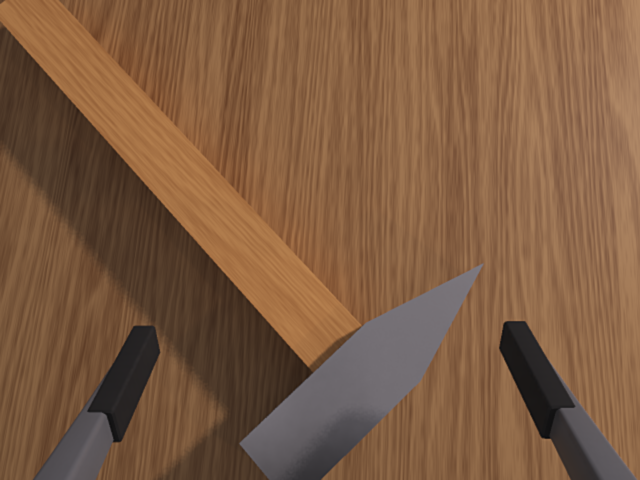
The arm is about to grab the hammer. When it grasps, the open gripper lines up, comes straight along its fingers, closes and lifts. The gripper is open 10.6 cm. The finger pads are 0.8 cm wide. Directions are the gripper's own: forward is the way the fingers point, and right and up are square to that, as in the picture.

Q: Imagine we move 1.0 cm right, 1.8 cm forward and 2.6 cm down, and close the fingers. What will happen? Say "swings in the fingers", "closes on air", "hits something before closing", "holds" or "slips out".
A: slips out

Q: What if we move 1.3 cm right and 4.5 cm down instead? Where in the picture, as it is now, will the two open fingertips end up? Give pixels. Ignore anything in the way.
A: (215, 441) and (518, 438)
